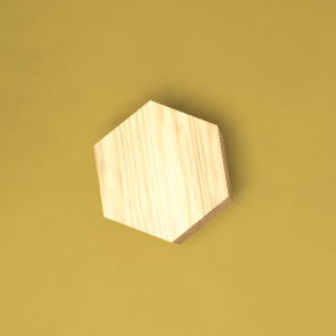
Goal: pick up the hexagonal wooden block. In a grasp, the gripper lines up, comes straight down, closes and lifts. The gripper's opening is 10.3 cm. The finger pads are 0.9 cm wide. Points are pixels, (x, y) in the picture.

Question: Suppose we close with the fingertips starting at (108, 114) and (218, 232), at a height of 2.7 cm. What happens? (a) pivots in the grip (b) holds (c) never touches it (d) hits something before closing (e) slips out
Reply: b
